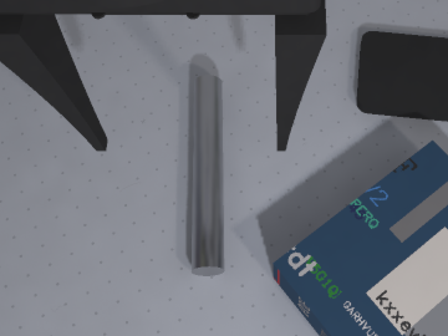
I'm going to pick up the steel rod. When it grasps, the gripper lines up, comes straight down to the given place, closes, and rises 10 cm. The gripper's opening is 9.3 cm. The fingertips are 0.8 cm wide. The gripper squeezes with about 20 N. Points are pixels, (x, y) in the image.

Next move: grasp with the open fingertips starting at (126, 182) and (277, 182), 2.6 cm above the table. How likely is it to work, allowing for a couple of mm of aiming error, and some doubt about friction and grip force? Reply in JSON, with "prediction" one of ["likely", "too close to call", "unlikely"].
{"prediction": "unlikely"}
